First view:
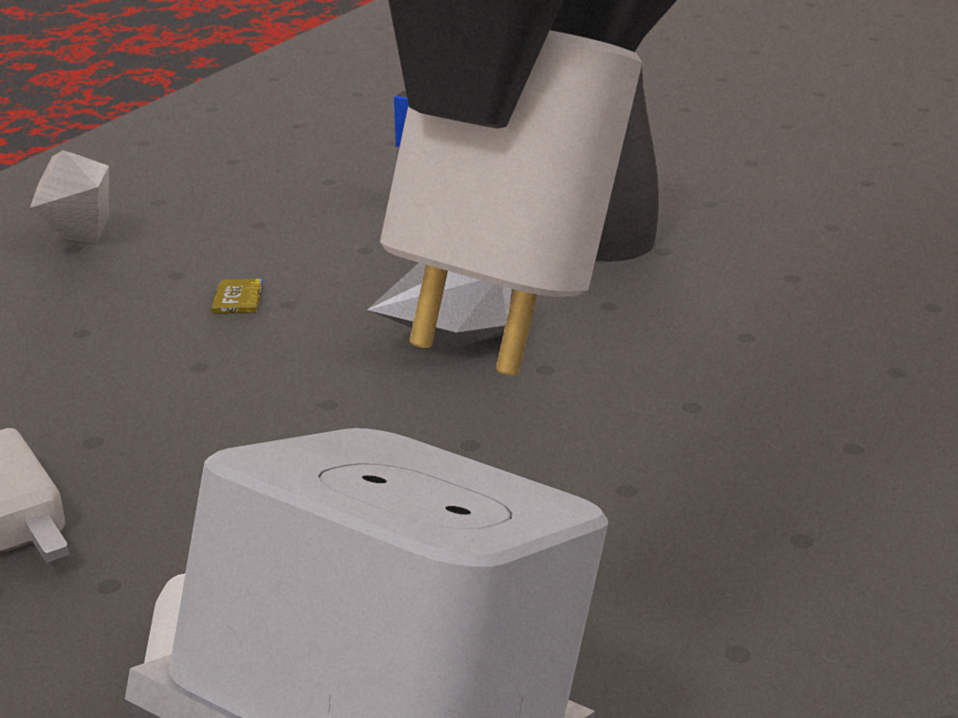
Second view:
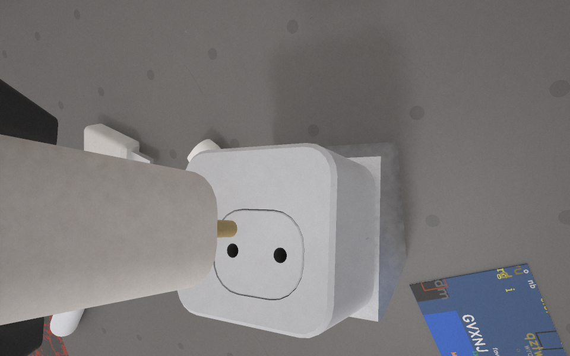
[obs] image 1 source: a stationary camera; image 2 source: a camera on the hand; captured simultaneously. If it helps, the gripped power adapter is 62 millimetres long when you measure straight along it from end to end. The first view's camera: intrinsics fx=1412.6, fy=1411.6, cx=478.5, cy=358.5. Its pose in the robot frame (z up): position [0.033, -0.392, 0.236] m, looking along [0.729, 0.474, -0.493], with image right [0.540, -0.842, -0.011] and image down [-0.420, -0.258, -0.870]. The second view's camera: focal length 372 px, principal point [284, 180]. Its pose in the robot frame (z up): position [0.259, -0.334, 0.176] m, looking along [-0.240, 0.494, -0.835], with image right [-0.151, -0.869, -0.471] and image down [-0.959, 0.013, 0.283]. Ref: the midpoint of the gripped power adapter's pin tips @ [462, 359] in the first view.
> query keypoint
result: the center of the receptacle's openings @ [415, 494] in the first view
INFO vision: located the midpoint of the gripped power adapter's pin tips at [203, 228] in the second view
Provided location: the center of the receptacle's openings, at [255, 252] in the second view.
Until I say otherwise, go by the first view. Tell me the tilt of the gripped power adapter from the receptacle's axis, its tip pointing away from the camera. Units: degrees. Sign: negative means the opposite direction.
0

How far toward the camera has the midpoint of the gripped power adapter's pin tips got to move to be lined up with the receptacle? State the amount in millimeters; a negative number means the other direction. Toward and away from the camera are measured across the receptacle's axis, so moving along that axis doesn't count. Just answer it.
7.2

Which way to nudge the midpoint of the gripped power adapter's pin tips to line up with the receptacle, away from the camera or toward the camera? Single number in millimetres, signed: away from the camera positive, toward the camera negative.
-7.2

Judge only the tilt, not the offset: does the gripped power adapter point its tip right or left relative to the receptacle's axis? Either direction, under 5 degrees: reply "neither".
neither

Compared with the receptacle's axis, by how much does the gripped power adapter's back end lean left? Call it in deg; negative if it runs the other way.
-1

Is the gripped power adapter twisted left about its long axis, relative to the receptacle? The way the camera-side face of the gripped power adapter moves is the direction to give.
no
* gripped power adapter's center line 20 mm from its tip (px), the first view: [485, 255]
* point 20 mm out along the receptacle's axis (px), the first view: [436, 391]
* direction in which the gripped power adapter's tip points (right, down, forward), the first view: [-0.22, 0.96, 0.18]
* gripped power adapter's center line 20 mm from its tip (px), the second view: [145, 228]
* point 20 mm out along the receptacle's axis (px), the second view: [216, 257]
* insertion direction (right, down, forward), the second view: [0.49, 0.11, 0.86]
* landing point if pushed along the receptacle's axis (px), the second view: [255, 228]
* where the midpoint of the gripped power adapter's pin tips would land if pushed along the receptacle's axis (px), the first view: [436, 488]

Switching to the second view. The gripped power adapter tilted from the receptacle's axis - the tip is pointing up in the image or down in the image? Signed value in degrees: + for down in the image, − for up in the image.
0

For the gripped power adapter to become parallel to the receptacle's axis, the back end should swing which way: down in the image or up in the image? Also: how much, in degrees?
0 degrees
